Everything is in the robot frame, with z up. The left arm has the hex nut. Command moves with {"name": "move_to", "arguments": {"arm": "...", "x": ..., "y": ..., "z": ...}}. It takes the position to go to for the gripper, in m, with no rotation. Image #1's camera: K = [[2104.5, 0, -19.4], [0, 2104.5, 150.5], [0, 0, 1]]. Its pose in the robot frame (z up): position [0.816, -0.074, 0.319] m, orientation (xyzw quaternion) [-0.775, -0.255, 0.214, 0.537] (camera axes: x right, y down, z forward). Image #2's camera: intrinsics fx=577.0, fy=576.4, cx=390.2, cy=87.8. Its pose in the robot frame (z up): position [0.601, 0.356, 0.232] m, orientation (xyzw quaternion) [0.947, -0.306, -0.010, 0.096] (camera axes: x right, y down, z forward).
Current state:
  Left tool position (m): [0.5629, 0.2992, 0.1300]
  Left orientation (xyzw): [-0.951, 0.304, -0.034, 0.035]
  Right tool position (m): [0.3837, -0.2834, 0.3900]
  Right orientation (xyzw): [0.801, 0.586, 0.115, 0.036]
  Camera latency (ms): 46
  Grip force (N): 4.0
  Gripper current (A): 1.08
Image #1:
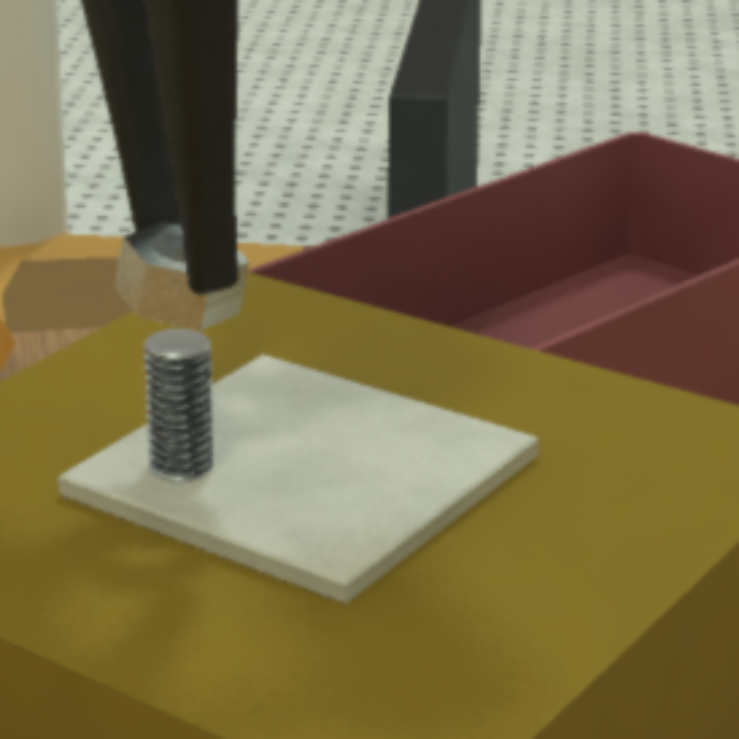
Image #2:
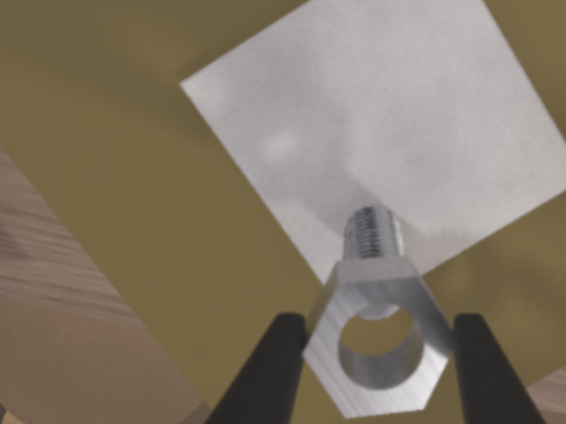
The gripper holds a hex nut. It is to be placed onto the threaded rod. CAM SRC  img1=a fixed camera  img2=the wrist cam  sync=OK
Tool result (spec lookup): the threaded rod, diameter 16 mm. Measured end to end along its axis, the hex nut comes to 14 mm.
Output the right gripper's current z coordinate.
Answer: 0.3900
